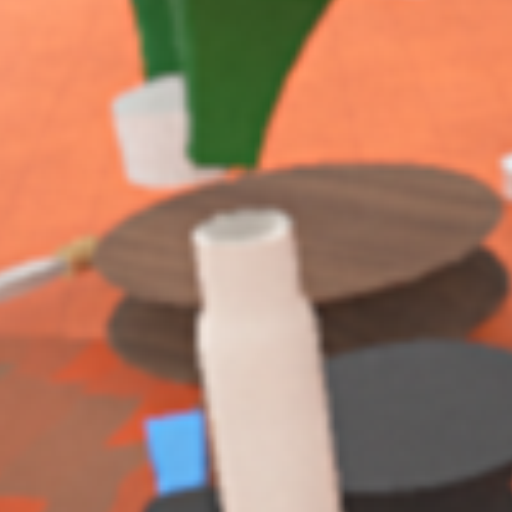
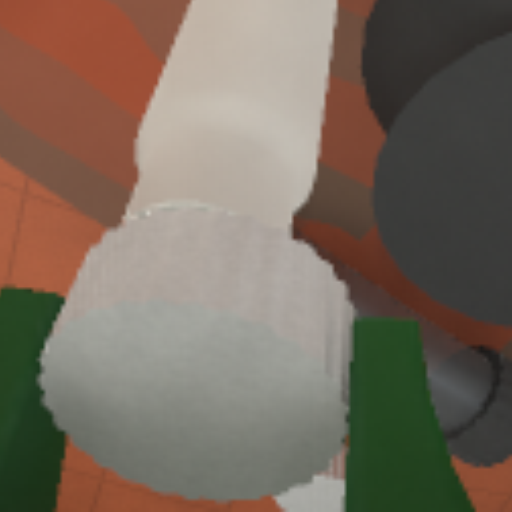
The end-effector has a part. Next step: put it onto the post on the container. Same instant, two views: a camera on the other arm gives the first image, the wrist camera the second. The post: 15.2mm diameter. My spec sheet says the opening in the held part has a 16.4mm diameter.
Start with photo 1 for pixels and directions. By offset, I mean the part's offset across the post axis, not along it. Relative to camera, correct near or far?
Near

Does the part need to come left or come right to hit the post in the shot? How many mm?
Right, 6 mm

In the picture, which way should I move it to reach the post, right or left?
right

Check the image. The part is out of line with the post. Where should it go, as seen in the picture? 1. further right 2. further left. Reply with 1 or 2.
1

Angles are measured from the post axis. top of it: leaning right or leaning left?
left

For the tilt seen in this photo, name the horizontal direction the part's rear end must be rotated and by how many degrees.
Right, 4°
